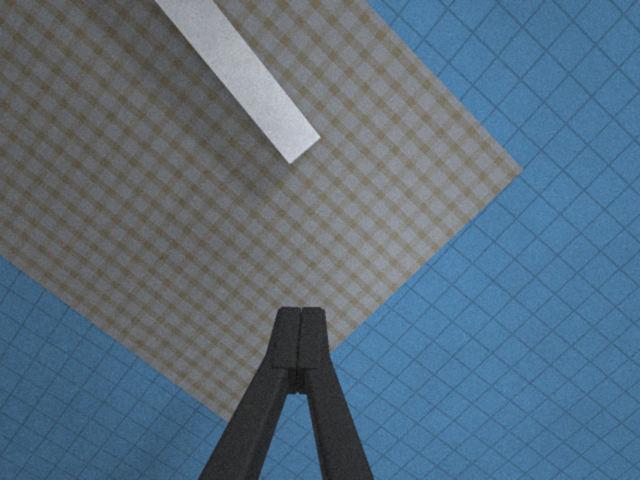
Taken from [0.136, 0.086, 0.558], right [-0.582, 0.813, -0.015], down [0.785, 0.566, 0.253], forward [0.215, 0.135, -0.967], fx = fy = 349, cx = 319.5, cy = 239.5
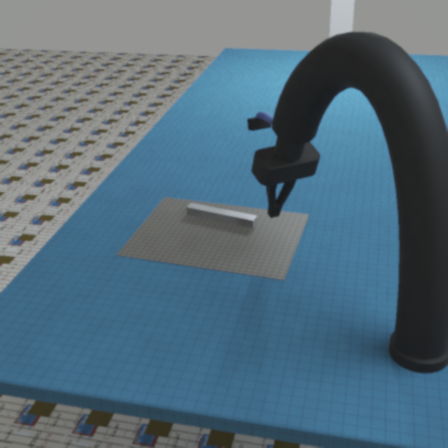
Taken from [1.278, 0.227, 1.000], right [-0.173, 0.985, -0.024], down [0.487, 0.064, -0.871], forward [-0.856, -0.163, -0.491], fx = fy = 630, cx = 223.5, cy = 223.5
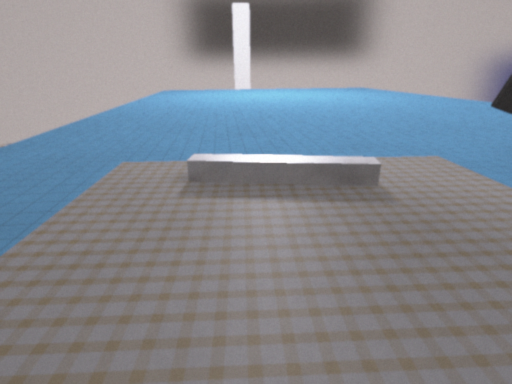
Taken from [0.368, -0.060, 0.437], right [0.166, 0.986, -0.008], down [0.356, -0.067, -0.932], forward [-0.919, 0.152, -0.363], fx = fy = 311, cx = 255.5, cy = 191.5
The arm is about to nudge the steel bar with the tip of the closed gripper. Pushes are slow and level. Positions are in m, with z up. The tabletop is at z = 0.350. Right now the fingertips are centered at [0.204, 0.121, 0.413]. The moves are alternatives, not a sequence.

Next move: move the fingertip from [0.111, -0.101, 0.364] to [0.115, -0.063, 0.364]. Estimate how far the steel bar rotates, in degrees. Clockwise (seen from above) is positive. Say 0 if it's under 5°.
0

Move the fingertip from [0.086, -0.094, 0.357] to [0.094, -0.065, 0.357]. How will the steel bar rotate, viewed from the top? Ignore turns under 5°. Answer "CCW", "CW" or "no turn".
no turn

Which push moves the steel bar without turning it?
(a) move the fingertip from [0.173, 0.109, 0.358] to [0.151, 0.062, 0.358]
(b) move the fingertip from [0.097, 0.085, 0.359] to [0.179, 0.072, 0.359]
(a)

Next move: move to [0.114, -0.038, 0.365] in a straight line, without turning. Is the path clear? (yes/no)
no
